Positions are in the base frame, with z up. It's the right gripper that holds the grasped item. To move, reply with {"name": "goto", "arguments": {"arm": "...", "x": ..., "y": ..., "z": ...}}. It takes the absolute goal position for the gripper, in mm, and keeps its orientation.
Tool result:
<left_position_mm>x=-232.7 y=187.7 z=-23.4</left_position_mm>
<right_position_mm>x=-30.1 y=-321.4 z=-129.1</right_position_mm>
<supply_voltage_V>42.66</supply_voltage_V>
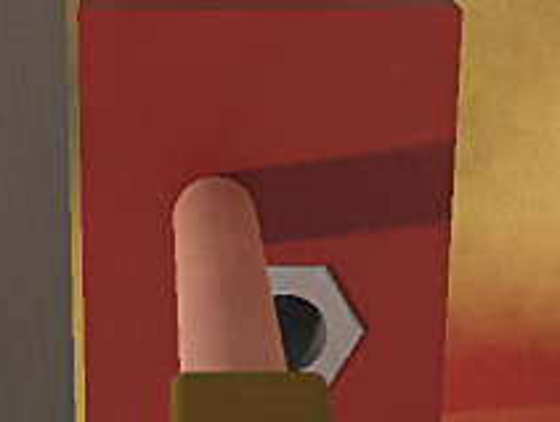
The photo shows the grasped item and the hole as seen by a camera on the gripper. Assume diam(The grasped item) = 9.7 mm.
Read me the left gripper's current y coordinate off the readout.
187.7
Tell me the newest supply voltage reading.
42.66 V
